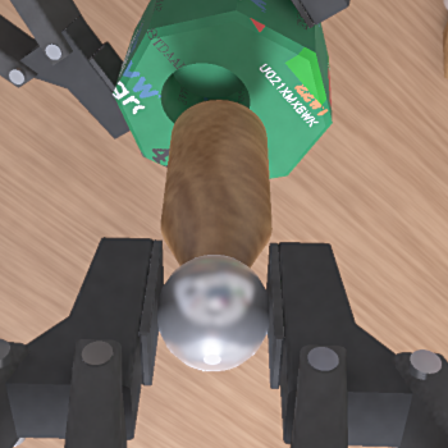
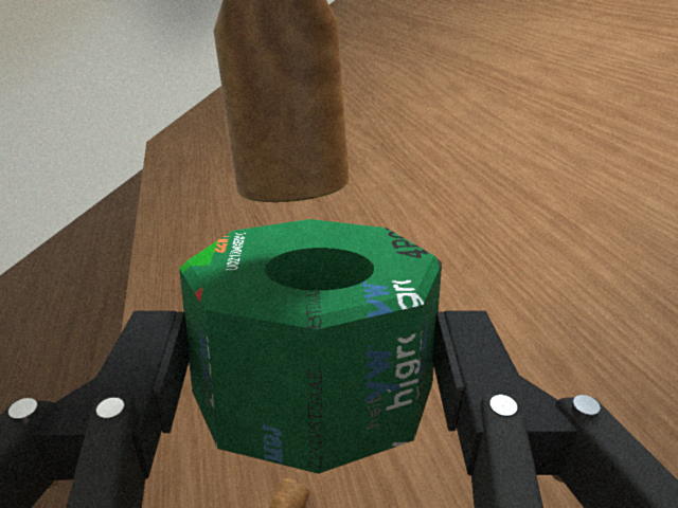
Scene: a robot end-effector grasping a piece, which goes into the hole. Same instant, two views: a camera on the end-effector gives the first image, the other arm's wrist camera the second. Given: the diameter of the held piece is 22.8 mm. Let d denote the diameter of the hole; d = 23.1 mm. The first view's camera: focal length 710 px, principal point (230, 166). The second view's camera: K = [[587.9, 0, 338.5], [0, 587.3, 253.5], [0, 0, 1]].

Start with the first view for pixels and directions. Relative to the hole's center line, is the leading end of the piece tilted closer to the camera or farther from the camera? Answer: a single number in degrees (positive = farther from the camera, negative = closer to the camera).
3
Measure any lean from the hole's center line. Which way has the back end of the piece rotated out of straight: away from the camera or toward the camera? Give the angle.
Toward the camera, 3°
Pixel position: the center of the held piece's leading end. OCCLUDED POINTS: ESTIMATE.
(219, 139)
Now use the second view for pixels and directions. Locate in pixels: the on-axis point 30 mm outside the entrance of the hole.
(318, 124)
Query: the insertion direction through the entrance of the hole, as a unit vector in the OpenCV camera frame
[-0.01, 0.93, 0.37]
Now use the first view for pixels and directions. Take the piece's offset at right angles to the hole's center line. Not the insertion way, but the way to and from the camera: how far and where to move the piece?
2.5 mm farther from the camera
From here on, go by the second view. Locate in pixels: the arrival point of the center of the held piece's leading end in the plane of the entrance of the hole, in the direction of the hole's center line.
(295, 264)
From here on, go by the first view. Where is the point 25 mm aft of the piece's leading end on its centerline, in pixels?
(217, 209)
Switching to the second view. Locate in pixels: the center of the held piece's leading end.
(293, 186)
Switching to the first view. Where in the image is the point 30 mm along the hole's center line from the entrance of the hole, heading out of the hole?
(192, 179)
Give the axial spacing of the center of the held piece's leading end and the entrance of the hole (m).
0.0173
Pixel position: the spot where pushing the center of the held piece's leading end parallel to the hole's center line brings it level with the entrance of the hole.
(224, 96)
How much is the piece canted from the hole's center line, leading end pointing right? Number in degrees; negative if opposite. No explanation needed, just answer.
-3
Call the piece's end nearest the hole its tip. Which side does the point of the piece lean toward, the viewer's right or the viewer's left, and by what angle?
The viewer's left, 3°
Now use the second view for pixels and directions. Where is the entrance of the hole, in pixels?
(319, 267)
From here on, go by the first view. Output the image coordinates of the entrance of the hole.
(205, 101)
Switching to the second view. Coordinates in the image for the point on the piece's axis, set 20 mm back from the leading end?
(282, 84)
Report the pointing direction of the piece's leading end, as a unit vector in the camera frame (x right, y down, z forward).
[0.08, 0.92, 0.37]
